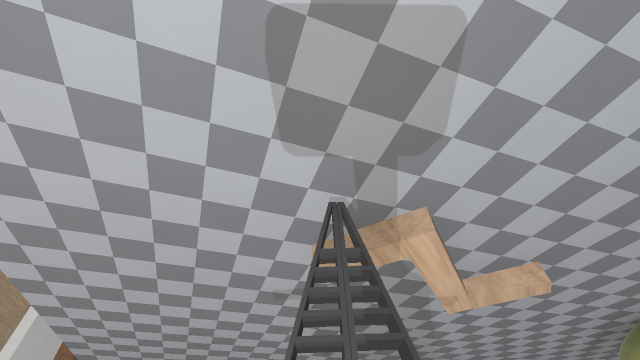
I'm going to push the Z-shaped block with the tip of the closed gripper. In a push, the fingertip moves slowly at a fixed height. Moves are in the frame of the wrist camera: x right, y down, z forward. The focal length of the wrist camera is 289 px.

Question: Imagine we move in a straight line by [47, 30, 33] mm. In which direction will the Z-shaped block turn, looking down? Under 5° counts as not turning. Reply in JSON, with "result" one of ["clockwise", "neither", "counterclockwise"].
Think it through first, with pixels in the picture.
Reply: The push goes from [335, 206] to [411, 252].
In the picture, it goes mostly right.
The center of mass is at [439, 270].
The push's line passes through the center of mass.
Pushing right, through the center of mass, slides it with almost no turn.
Answer: {"result": "neither"}
